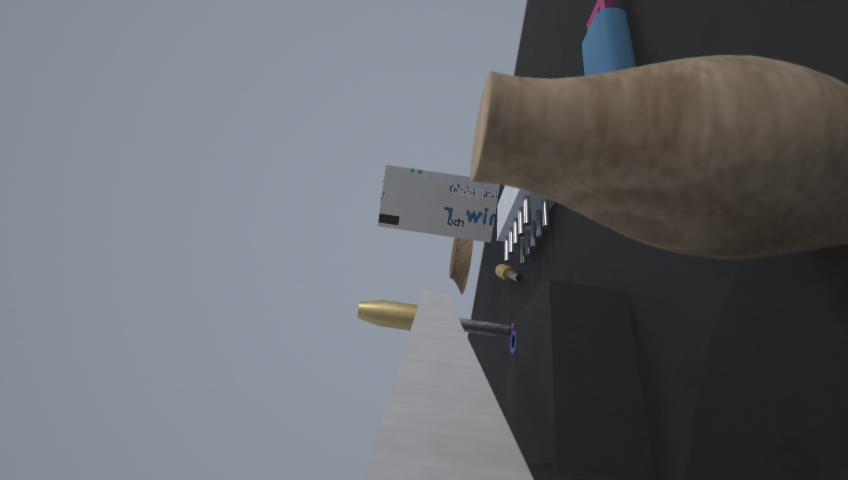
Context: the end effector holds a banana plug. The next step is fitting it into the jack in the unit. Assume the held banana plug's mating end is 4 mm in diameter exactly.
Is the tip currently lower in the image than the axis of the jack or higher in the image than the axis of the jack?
Higher
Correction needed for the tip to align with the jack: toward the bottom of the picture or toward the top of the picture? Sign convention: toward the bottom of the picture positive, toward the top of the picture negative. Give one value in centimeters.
0.29
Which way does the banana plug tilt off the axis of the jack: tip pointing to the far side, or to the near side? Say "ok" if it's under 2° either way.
ok
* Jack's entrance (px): (513, 341)
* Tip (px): (509, 331)
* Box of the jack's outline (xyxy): [511, 334, 515, 348]
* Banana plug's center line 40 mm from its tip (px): (385, 313)
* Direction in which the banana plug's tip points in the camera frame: [0.99, 0.14, 0.00]
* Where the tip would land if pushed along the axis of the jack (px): (513, 332)
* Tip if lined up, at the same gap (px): (509, 341)
